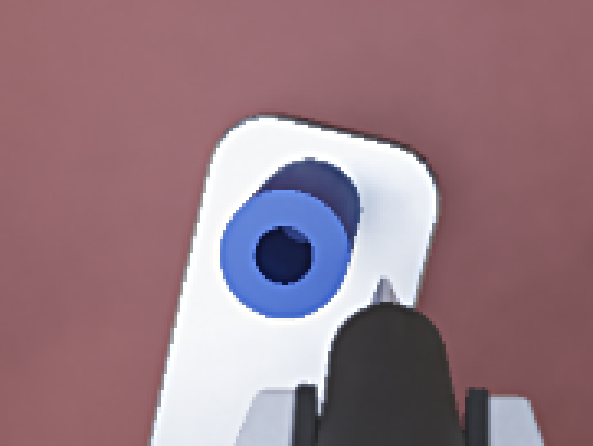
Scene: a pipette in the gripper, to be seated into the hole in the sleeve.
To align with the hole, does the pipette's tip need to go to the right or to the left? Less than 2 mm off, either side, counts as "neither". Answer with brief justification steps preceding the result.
Leading end at (384, 282), hole at (283, 255)
Gap along the axis ≈ 0.2 mm
Pushed straight in, it lands at (384, 281)
Its miss has a component of 100.2 px to the right
Scale that way ≈ 8.09 px/mm
Offset = 100.2 / 8.09 = 12.4 mm
Final answer: left

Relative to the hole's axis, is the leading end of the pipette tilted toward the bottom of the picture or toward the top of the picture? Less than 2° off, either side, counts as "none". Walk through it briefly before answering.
Leading end at (384, 282)
50 mm back along its center line: (388, 385)
If it were straight, that would be at (377, 370)
The difference has a component of 14.2 px toward the bottom of the picture
At about 10.75 px/mm, that's 14.2 / 10.75 = 1.3 mm
Its tail end leans asin(1.3 / 50) = 1° that way, so its leading end points toward the top of the picture
Final answer: none

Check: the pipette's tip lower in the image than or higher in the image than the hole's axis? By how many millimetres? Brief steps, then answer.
Leading end at (384, 282), hole at (283, 255)
Gap along the axis ≈ 0.2 mm
Pushed straight in, it lands at (384, 281)
Its miss has a component of 26.6 px toward the bottom of the picture
Scale that way ≈ 7.98 px/mm
Offset = 26.6 / 7.98 = 3.3 mm
Final answer: 3.3 mm lower
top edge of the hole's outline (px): (283, 226)
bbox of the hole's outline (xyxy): [254, 226, 313, 284]
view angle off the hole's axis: 9°
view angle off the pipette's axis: 11°
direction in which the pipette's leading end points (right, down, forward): [-0.01, -0.35, 0.94]
